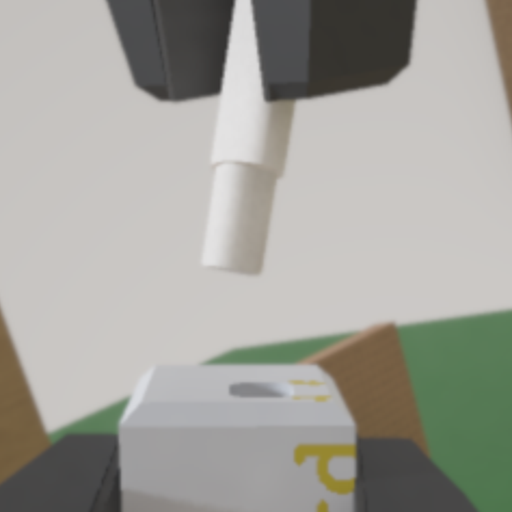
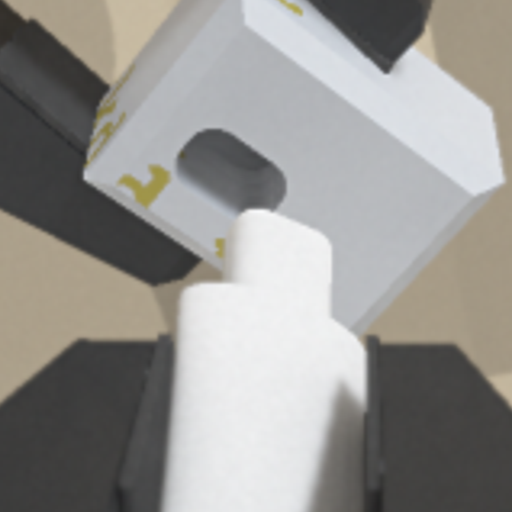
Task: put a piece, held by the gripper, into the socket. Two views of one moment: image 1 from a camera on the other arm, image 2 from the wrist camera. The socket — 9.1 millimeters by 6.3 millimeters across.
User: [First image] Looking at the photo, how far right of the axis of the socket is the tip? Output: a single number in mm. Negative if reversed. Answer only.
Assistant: -3

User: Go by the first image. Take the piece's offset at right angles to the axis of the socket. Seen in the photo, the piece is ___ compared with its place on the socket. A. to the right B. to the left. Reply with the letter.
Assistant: B

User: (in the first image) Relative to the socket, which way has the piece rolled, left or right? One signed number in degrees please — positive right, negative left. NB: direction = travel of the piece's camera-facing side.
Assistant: +10.5

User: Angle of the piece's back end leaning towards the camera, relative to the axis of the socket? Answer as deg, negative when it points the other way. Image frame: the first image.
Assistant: -6.5

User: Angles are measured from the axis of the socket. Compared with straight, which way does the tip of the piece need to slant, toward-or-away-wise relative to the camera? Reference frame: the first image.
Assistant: Away from the camera

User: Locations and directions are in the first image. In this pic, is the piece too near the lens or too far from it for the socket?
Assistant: Too far

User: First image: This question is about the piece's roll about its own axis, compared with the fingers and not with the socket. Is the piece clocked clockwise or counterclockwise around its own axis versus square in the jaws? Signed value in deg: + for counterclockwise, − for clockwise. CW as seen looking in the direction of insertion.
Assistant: -28.0
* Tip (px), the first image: (231,270)
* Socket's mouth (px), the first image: (261,389)
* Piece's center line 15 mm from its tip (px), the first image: (255,113)
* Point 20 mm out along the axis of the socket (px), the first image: (258,177)
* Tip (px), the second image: (278,242)
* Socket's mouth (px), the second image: (231,177)
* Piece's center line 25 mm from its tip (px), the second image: (267,489)
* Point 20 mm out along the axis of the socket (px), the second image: (221,305)
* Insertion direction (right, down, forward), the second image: [-0.09, -0.62, 0.78]
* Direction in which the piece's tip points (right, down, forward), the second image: [-0.05, -0.77, 0.63]
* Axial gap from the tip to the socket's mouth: 11 mm
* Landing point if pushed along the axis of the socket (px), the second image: (280,174)
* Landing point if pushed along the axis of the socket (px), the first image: (233,384)

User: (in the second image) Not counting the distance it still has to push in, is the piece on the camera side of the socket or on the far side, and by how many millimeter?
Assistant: On the camera side, 1 mm.

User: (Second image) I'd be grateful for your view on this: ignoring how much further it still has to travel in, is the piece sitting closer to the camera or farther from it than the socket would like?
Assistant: closer
